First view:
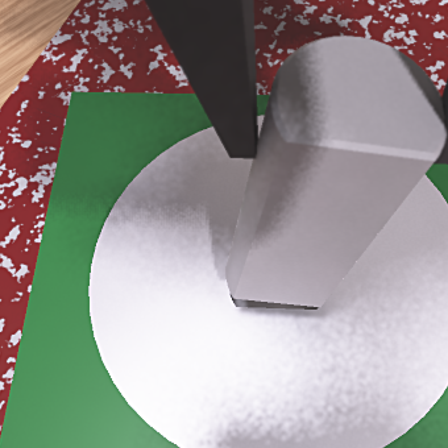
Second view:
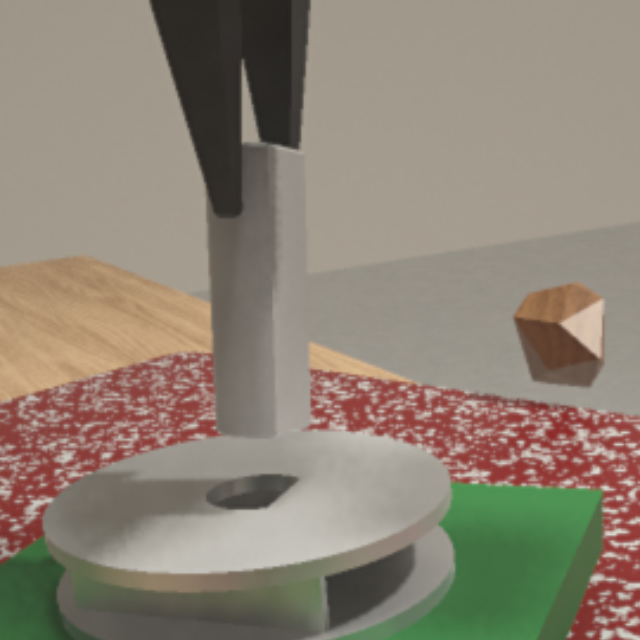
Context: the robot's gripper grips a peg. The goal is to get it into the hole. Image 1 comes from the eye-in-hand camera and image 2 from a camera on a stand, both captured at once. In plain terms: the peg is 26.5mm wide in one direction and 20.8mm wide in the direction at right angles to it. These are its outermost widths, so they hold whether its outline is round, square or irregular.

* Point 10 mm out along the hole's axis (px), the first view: (277, 267)
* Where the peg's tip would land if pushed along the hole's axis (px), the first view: (278, 297)
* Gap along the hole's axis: 16.5 mm
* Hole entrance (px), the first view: (277, 281)
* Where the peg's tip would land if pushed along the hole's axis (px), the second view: (274, 491)
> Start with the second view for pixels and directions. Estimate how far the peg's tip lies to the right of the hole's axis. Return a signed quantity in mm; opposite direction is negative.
+4.5
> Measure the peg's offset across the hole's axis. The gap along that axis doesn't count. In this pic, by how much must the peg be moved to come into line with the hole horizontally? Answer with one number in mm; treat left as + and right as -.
+4.5 mm
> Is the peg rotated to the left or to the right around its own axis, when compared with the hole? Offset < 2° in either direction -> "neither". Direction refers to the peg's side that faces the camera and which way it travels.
neither
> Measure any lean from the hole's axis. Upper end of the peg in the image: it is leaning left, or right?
right
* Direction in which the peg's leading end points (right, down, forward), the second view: [0.01, 0.97, 0.23]
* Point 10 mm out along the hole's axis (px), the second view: (252, 455)
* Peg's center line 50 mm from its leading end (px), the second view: (261, 229)
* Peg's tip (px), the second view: (267, 431)
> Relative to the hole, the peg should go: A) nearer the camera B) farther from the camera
B
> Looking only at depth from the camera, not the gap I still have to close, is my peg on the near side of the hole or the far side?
It's on the near side.
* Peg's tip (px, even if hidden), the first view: (278, 275)
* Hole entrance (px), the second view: (257, 491)
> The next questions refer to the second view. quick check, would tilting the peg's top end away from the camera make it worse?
yes
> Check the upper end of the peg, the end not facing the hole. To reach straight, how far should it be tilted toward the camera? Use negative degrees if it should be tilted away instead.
9°
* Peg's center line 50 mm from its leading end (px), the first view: (328, 172)
